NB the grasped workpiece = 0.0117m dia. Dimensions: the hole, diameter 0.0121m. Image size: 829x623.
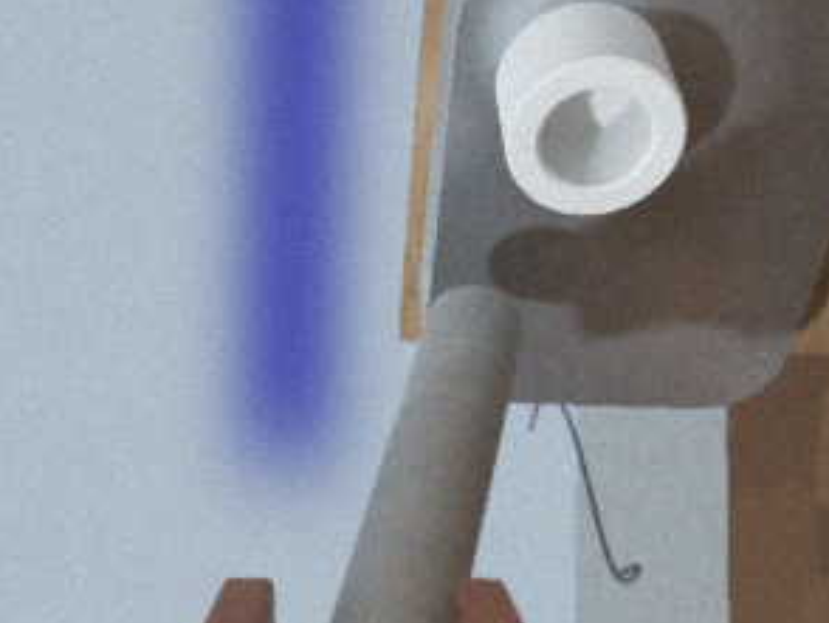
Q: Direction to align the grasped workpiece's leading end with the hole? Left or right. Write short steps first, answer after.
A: Leading end at (475, 325), hole at (596, 141)
Gap along the axis ≈ 1.5 mm
Pushed straight in, it lands at (474, 317)
Its miss has a component of 149.5 px left
Scale that way ≈ 8.85 px/mm
Offset = 149.5 / 8.85 = 16.9 mm
Answer: right
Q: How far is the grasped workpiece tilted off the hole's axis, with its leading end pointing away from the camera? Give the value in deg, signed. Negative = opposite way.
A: 5
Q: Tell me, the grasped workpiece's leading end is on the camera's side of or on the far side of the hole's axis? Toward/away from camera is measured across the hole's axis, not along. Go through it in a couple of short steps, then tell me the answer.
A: Leading end at (475, 325), hole at (596, 141)
Gap along the axis ≈ 1.5 mm
Pushed straight in, it lands at (474, 317)
Its miss has a component of 149.8 px away from the camera
Scale that way ≈ 7.11 px/mm
Offset = 149.8 / 7.11 = 21.1 mm
Answer: far side
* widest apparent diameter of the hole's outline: 115 px
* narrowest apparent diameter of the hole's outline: 94 px
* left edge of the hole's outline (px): (540, 152)
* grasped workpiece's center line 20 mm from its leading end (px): (446, 433)
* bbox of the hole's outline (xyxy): [540, 91, 652, 188]
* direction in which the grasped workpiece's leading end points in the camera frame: [0.23, -0.63, 0.74]
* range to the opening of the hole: 13.9 cm
